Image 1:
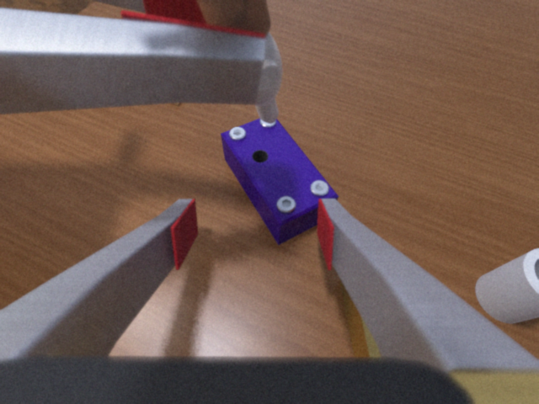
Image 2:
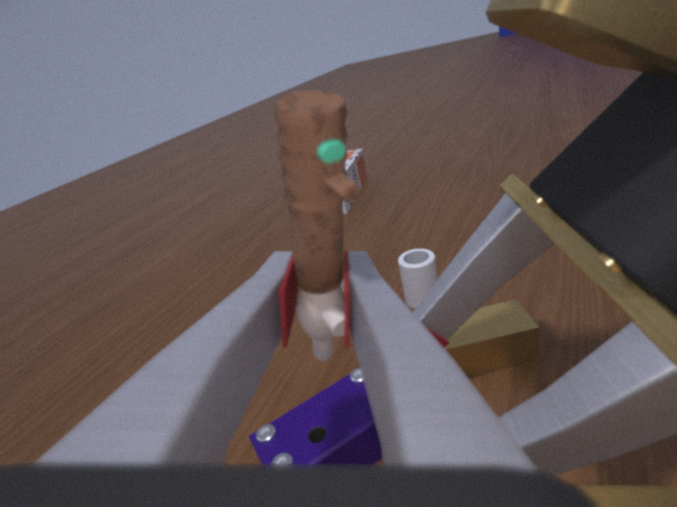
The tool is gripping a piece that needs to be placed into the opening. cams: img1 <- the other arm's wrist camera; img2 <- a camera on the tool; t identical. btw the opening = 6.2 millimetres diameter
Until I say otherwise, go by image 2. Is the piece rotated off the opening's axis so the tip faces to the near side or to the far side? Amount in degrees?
Far side, 15 degrees
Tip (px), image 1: [271, 120]
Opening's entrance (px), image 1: [260, 156]
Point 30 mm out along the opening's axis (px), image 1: [259, 96]
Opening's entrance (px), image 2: [317, 434]
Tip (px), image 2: [323, 358]
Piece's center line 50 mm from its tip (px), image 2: [316, 227]
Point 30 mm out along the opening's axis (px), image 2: [292, 368]
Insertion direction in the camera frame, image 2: [0.22, 0.86, 0.46]
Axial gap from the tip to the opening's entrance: 28.7 mm
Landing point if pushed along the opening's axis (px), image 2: [343, 421]
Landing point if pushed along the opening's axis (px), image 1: [269, 174]
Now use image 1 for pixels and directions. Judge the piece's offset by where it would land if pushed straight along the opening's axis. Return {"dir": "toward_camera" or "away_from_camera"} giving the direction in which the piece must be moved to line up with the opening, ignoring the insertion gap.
{"dir": "away_from_camera"}
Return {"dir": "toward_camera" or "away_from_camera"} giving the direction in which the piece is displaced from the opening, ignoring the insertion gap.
{"dir": "toward_camera"}
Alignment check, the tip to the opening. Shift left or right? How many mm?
Left, 3.7 mm
